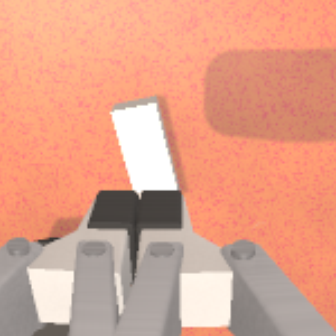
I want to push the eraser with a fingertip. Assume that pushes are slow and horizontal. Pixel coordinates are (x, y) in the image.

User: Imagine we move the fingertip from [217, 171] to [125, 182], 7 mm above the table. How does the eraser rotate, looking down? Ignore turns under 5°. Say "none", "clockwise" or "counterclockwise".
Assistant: clockwise

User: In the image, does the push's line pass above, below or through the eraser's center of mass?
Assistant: Below it

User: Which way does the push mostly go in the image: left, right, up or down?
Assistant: left
